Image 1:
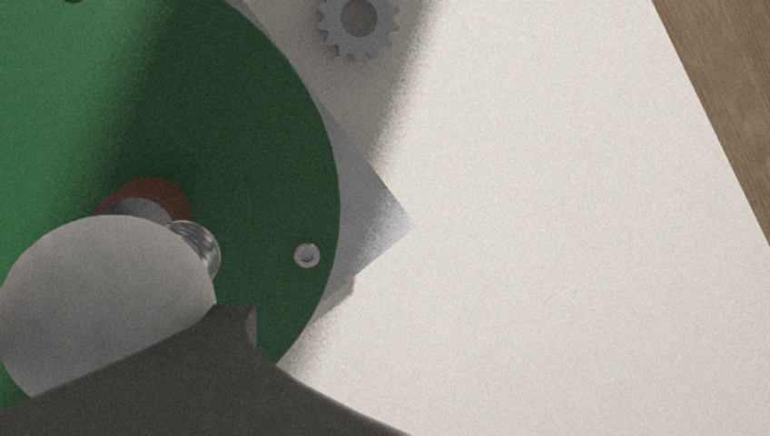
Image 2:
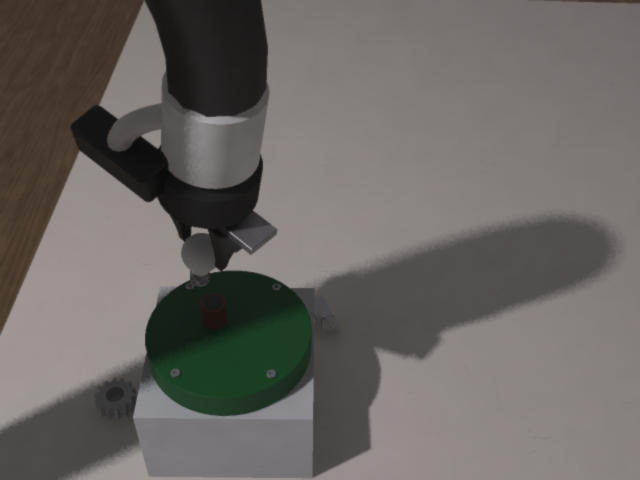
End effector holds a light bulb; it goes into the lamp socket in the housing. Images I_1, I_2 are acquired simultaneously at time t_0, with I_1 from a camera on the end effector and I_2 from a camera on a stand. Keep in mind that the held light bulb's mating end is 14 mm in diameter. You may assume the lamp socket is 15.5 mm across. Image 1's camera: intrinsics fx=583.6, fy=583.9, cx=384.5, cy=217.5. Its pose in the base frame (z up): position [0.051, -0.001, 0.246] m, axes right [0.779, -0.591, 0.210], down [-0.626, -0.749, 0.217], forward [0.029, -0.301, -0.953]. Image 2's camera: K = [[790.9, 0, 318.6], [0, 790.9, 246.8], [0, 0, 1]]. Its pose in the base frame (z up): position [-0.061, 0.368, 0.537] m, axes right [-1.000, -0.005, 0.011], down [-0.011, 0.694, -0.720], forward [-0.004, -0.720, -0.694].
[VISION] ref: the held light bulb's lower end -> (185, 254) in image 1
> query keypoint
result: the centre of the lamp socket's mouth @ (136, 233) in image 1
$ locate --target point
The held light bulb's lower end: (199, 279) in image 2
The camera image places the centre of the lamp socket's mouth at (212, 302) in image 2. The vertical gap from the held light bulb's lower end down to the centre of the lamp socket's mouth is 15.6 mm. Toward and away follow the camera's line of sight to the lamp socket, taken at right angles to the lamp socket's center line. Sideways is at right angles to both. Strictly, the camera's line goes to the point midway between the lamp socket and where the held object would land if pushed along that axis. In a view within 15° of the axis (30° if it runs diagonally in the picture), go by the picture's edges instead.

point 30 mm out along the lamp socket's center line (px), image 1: (99, 278)
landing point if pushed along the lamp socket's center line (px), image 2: (201, 294)
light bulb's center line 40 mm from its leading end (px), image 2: (202, 244)
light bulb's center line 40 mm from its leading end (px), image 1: (78, 342)
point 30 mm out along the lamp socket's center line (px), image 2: (209, 272)

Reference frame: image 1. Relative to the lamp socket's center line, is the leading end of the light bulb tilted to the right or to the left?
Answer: right

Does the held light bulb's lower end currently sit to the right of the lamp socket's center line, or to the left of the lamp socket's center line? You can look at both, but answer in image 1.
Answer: right

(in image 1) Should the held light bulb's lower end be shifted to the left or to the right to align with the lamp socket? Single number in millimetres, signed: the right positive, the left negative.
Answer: -10.1
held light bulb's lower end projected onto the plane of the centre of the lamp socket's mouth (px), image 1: (194, 234)
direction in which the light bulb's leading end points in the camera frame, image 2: [-0.16, 0.61, 0.78]
